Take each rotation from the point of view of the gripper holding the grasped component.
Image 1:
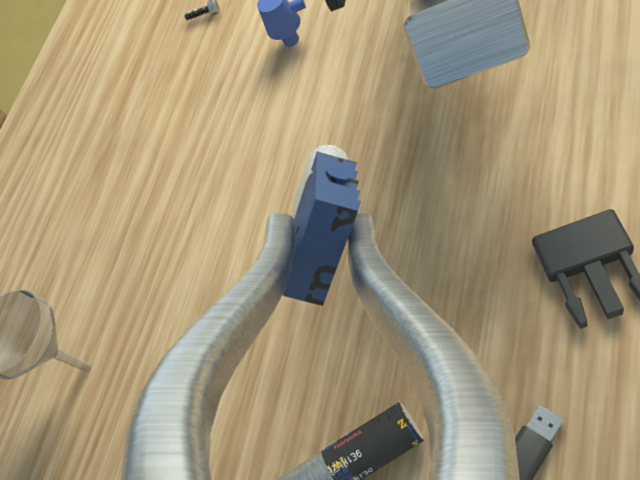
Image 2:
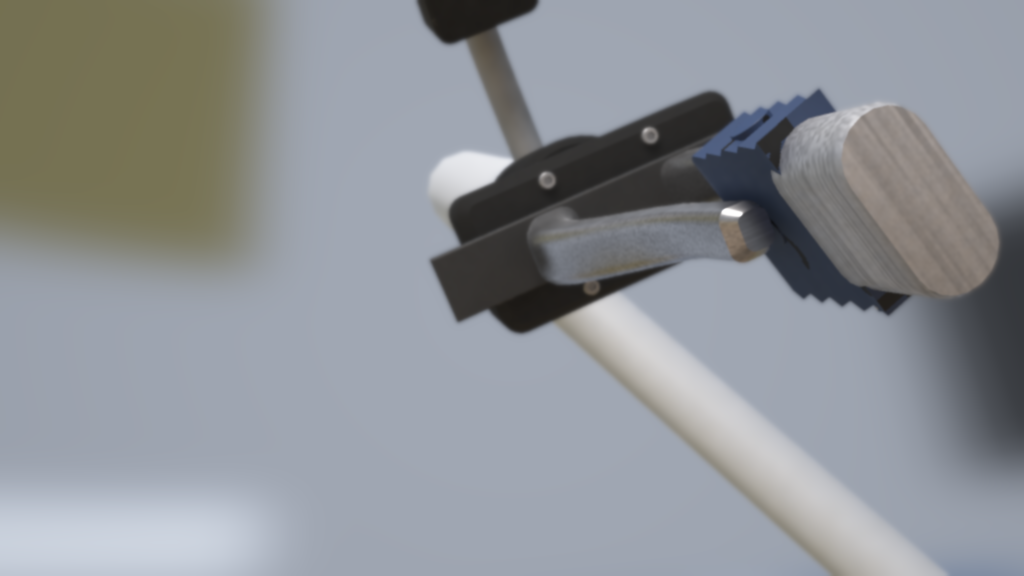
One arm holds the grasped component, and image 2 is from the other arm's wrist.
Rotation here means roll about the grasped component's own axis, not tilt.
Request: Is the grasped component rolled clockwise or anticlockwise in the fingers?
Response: Clockwise

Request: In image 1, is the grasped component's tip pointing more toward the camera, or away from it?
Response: Away
